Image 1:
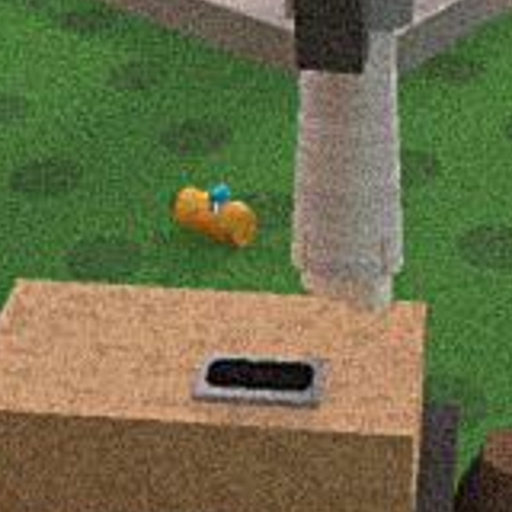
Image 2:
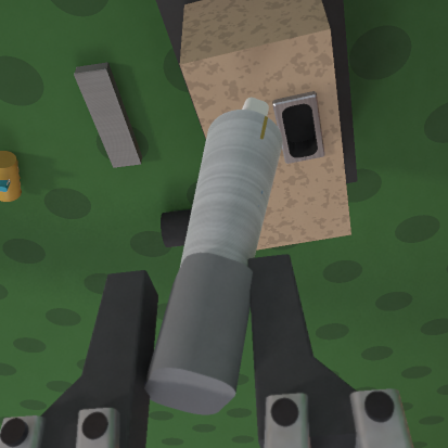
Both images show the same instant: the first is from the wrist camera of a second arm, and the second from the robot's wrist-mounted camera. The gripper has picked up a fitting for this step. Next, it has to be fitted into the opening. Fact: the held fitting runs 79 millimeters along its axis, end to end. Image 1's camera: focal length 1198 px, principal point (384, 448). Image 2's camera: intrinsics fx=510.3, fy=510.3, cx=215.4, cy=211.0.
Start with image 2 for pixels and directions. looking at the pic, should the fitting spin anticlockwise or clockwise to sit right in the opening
anticlockwise

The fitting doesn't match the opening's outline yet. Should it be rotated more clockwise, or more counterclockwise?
It should be rotated more counterclockwise.

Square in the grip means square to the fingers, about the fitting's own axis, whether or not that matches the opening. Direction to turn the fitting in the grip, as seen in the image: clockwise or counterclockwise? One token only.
counterclockwise

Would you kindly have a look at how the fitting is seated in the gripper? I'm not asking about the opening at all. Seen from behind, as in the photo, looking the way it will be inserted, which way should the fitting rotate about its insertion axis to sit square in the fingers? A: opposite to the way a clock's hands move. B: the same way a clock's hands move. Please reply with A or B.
A

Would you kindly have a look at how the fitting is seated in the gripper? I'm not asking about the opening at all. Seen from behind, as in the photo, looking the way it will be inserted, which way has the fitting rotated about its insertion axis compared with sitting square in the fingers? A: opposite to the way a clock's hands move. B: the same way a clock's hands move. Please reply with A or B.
B

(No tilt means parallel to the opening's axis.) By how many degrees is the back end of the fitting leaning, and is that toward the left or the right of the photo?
12°, toward the left.

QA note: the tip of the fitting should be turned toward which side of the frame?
Left

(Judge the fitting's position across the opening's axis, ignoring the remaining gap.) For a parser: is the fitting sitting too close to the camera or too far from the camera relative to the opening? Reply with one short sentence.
It is too close to the camera.

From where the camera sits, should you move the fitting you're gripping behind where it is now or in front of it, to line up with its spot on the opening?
Behind

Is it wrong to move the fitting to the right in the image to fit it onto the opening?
No

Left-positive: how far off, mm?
15 mm
